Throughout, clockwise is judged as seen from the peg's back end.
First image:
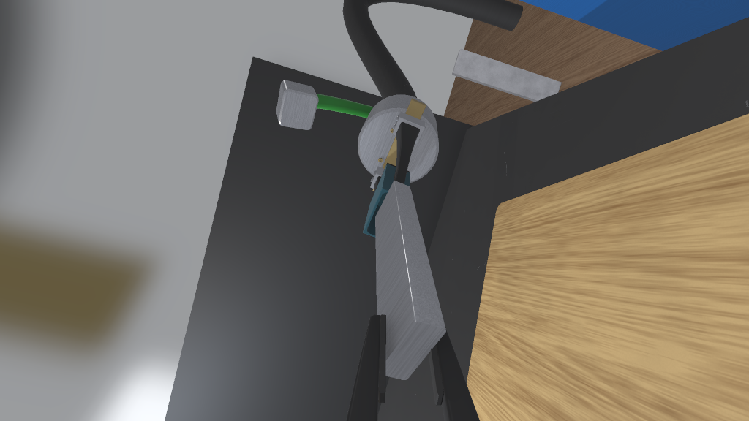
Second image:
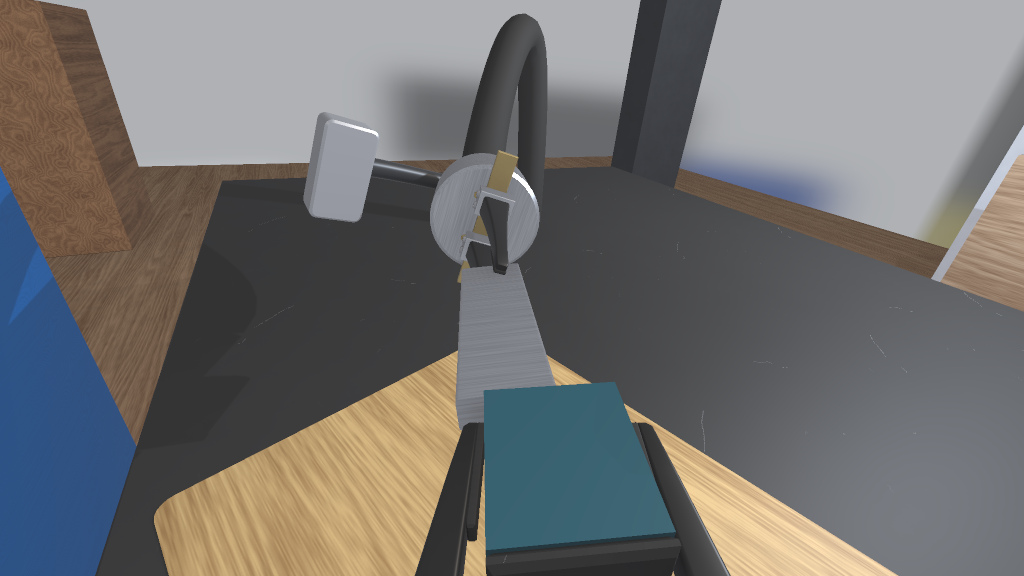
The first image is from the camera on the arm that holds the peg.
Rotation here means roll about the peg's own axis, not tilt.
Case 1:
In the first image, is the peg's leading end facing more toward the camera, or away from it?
away

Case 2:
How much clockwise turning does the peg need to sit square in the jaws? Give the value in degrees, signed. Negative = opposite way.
-23

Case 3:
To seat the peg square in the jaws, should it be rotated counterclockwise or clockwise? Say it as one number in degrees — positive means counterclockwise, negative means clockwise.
23
